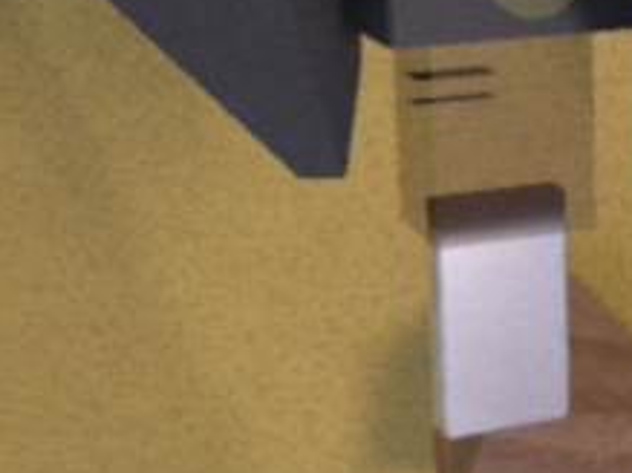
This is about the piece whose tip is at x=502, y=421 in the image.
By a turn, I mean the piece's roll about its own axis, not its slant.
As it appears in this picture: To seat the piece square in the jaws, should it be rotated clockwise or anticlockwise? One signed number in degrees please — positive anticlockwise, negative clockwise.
-26
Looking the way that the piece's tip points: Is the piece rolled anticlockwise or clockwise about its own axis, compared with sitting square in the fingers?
anticlockwise
